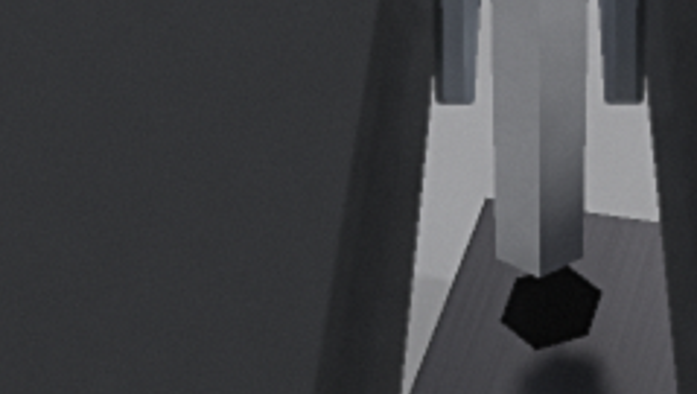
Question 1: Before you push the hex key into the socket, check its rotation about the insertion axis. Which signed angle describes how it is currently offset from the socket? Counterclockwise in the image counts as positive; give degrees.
+17°

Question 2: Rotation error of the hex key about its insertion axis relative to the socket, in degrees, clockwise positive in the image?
-17

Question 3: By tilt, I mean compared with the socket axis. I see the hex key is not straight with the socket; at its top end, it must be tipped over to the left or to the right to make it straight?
It must be tipped to the left.
